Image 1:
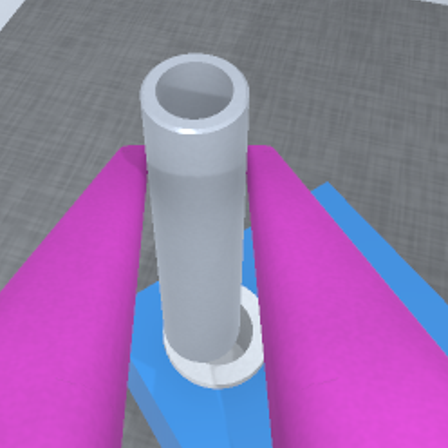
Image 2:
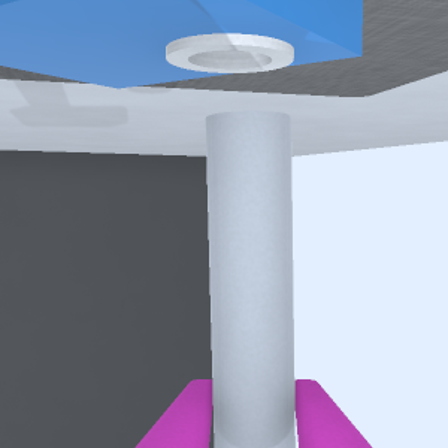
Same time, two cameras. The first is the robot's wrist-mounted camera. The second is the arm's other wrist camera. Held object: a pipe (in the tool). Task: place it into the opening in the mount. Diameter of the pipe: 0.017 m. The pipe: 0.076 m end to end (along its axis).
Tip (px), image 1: [201, 323]
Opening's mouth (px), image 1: [217, 328]
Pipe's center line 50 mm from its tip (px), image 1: [197, 189]
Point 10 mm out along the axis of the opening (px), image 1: [217, 306]
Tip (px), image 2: [248, 117]
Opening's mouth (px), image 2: [230, 60]
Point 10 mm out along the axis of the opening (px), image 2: [230, 110]
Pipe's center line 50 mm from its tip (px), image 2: [253, 364]
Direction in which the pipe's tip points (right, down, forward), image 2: [-0.02, -0.99, -0.10]
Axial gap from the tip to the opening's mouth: 12.1 mm
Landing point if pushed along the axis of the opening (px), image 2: [248, 54]
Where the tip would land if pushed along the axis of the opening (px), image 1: [201, 349]

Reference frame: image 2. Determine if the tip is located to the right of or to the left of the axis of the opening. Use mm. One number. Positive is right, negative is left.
3.6

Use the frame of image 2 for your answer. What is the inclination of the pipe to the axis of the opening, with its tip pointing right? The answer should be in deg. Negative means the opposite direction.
-1

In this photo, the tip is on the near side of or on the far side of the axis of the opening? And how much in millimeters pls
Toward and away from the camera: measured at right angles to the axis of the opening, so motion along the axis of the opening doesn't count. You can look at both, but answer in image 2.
Near side, 5.1 mm

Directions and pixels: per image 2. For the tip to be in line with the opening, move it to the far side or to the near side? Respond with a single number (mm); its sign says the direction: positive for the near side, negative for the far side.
-5.1

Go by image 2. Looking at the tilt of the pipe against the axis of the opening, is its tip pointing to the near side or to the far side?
Far side
